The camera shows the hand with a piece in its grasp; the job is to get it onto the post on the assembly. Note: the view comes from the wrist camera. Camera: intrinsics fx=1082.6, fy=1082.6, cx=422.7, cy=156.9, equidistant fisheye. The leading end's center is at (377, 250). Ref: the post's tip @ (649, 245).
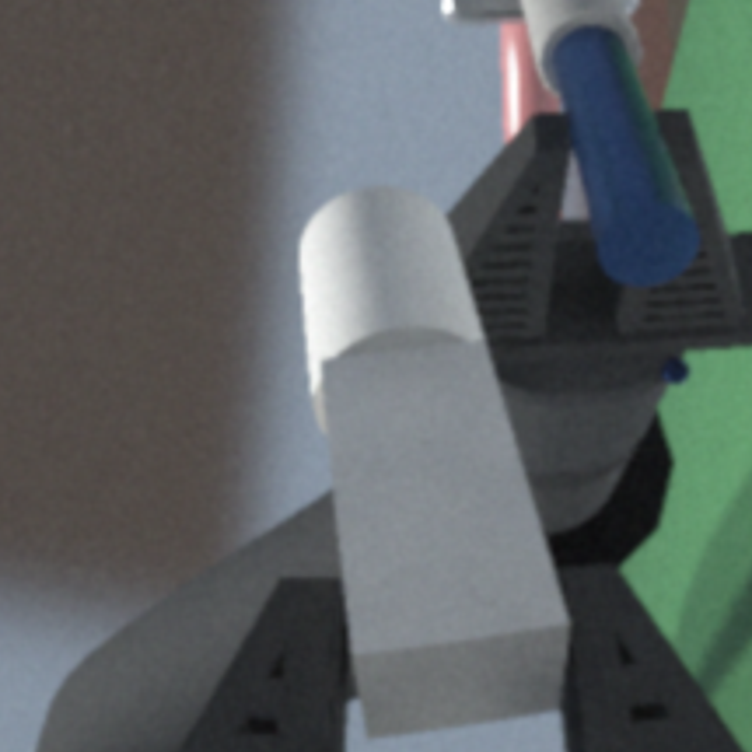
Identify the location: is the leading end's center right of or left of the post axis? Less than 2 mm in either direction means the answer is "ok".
left

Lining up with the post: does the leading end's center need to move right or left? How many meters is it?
right, 0.030 m

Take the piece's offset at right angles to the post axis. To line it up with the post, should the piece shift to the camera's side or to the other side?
the other side

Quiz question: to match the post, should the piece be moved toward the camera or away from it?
Away from it

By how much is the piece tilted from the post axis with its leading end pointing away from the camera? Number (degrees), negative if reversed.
1

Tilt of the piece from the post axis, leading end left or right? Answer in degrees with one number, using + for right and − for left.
-8

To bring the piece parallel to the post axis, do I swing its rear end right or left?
left
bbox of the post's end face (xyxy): [598, 203, 699, 286]
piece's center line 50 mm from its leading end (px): (449, 620)
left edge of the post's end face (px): (598, 253)
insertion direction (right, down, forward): [-0.01, -0.52, 0.85]
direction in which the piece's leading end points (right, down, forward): [-0.14, -0.49, 0.86]
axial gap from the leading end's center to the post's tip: 0.003 m
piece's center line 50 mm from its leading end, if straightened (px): (364, 639)
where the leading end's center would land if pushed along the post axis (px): (377, 236)
